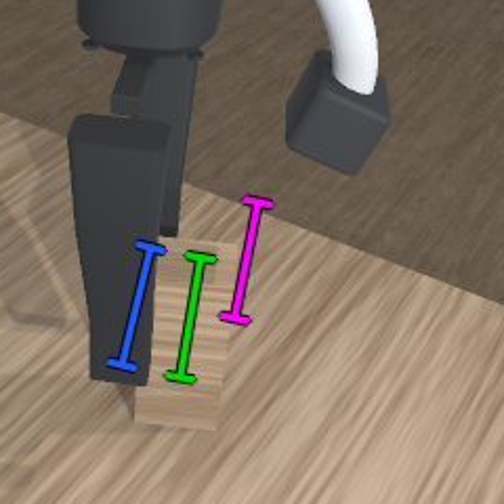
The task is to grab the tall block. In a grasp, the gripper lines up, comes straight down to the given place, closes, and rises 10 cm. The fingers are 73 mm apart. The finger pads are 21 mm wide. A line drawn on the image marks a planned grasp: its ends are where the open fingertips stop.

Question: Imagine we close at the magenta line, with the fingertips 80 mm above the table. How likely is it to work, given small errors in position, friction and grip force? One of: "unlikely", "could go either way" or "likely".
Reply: unlikely
